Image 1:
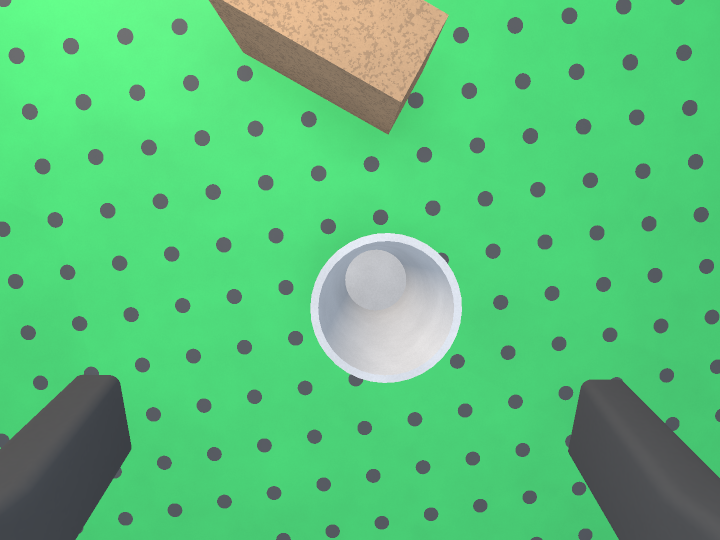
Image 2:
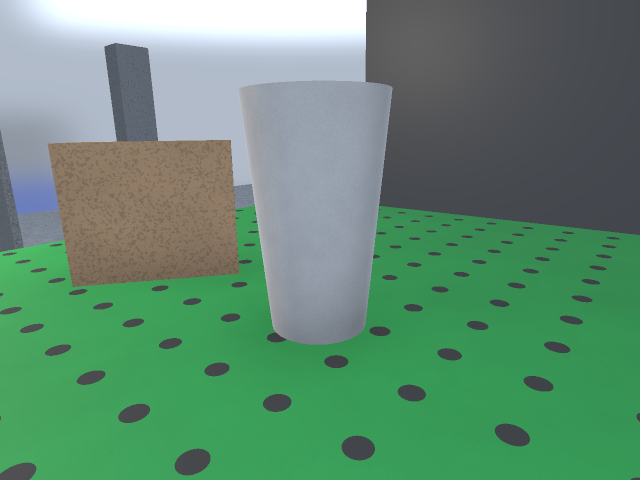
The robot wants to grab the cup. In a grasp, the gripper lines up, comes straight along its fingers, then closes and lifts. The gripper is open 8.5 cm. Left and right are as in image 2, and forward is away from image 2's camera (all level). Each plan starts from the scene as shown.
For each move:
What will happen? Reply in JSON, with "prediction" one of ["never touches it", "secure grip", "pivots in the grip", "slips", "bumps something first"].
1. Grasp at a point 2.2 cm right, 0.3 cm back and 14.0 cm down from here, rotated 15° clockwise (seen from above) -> {"prediction": "secure grip"}
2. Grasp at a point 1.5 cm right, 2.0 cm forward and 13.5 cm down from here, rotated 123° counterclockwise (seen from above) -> {"prediction": "secure grip"}
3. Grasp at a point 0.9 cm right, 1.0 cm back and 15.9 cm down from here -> {"prediction": "bumps something first"}
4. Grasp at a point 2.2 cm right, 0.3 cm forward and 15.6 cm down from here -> {"prediction": "secure grip"}
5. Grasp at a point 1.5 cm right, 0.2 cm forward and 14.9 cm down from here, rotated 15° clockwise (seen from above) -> {"prediction": "secure grip"}
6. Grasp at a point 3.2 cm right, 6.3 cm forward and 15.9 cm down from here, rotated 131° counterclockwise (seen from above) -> {"prediction": "never touches it"}
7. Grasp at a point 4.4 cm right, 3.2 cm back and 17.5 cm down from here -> {"prediction": "never touches it"}
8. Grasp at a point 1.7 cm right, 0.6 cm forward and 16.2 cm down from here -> {"prediction": "secure grip"}
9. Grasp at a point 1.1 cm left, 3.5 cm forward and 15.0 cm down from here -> {"prediction": "slips"}
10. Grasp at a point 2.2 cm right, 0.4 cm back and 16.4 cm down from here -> {"prediction": "secure grip"}
